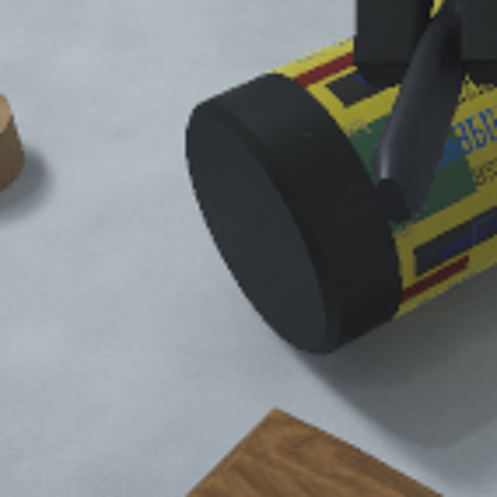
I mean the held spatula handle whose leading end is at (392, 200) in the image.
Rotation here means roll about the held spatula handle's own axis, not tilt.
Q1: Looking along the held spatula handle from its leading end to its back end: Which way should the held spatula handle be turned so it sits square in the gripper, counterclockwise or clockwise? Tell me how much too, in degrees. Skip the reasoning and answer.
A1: 13 deg clockwise
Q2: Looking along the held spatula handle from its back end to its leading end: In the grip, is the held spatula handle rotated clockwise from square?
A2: Yes
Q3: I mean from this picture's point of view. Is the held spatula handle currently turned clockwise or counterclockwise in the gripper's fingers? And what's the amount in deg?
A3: 13 deg counterclockwise
